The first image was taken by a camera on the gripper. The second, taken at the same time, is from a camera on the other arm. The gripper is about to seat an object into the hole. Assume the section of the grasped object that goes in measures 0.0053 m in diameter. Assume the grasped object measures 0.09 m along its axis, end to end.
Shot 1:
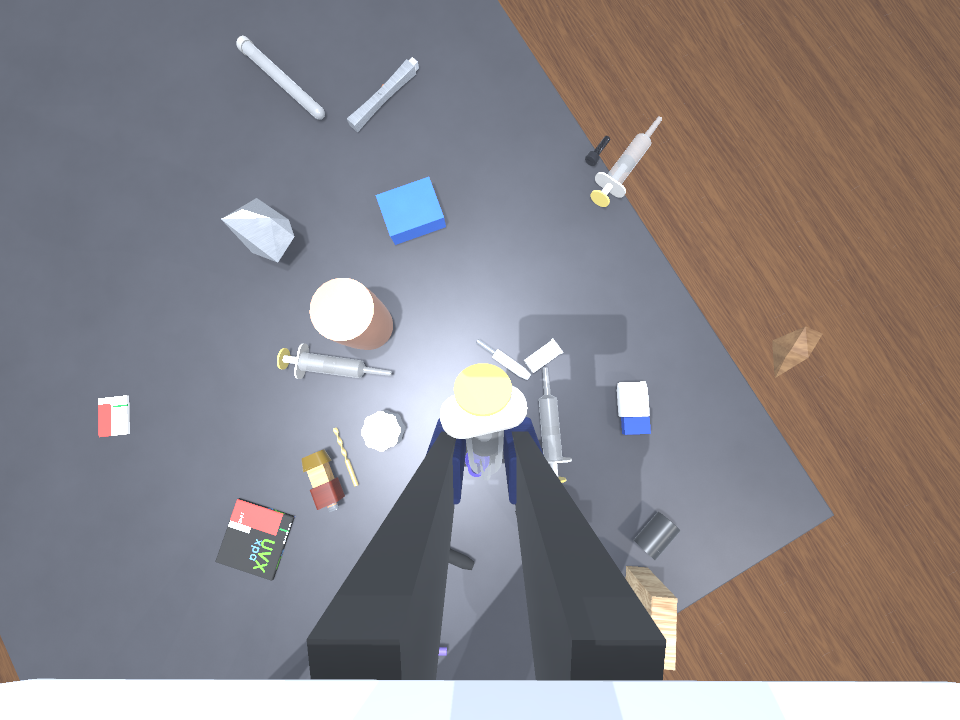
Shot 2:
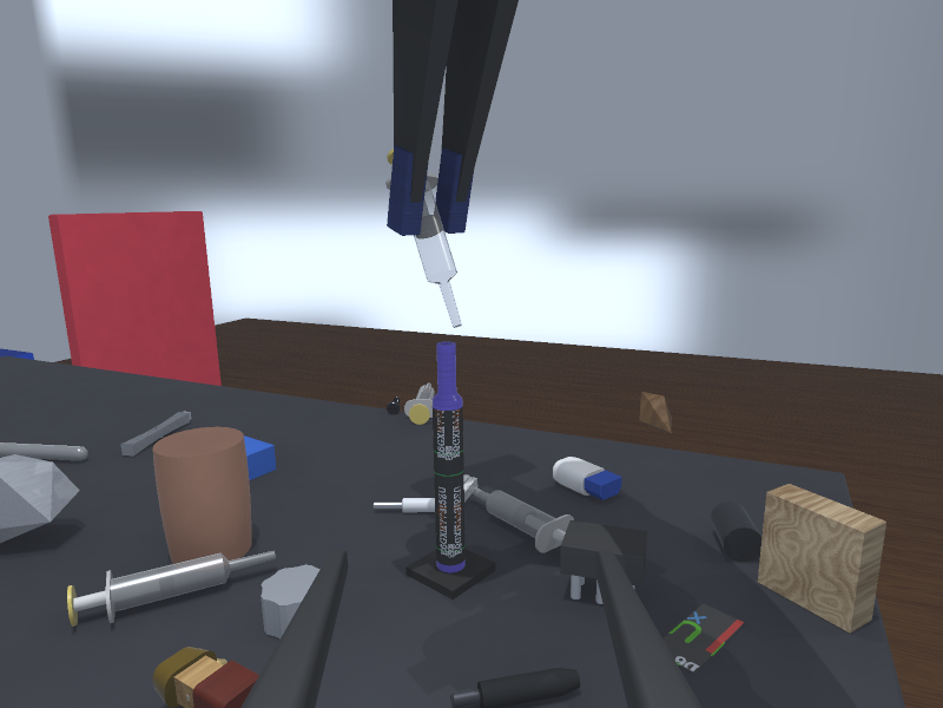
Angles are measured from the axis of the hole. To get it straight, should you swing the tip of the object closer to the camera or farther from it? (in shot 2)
farther

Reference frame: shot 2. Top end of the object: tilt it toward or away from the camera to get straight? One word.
toward

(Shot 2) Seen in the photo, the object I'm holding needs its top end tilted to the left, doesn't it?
No

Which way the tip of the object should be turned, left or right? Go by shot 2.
It should be turned to the left.

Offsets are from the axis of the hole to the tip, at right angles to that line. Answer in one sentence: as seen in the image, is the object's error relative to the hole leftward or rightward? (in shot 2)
Its error is rightward.

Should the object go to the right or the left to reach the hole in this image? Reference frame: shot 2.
The left
